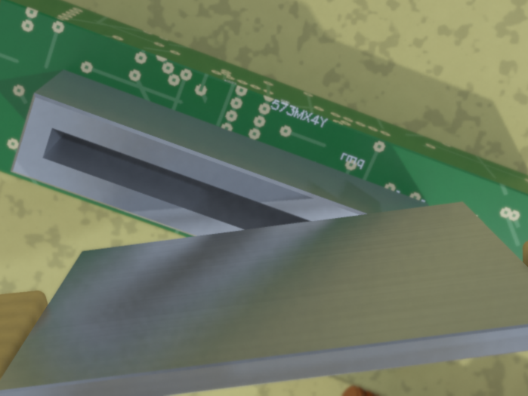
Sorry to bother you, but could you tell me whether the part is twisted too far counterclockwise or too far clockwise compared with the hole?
Counterclockwise
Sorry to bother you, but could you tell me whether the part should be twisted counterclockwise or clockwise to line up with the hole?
Clockwise
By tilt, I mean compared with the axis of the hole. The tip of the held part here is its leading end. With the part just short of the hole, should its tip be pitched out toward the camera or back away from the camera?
Out toward the camera
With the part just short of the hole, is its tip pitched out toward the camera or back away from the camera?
Back away from the camera
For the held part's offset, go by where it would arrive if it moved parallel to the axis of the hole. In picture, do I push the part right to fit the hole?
No
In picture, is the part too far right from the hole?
Yes
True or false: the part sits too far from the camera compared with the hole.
True
